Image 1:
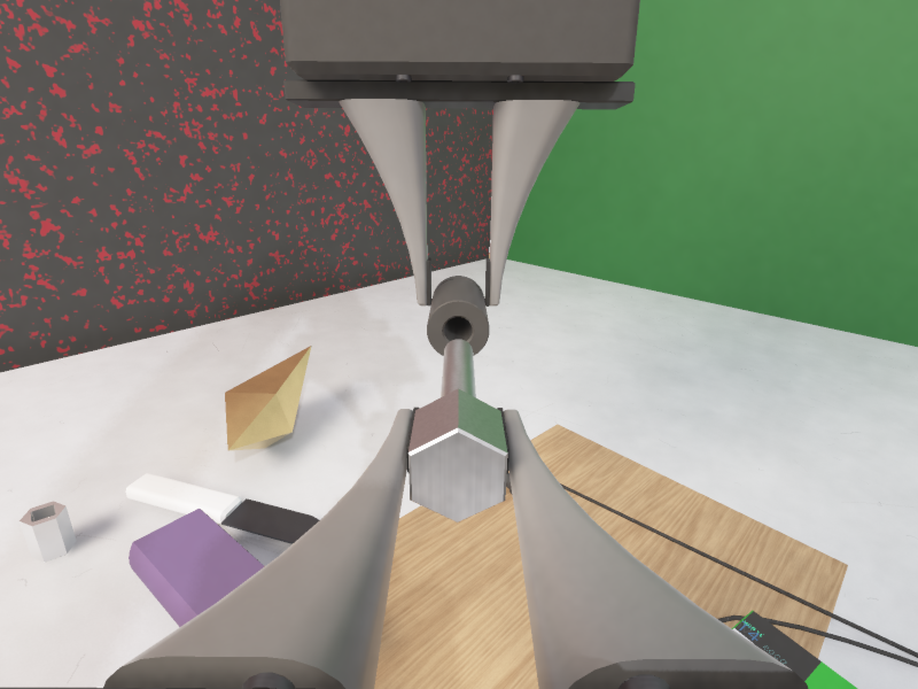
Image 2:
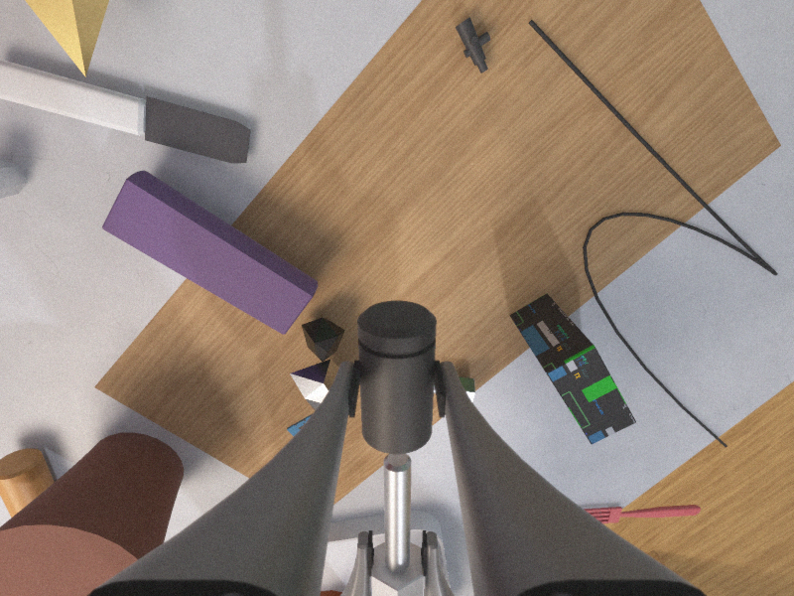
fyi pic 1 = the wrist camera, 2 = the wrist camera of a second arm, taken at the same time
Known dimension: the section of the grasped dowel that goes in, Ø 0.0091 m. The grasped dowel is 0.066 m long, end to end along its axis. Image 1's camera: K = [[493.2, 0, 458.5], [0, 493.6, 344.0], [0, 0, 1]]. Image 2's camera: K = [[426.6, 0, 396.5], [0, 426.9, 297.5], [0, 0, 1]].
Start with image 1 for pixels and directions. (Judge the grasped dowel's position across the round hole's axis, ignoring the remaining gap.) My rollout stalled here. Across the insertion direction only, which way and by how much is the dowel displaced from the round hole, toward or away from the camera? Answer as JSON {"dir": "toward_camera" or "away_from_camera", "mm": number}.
{"dir": "away_from_camera", "mm": 2}

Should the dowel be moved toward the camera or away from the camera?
toward the camera

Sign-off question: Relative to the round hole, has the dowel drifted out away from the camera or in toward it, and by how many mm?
Out away from the camera, 2 mm
